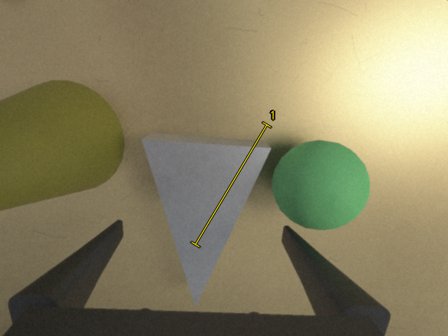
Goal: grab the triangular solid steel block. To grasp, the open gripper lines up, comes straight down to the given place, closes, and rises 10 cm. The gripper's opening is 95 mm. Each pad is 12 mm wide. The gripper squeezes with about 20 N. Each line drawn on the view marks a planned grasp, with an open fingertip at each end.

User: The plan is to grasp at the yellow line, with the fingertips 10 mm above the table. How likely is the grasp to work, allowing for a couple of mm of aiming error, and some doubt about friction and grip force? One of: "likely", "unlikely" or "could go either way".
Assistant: unlikely
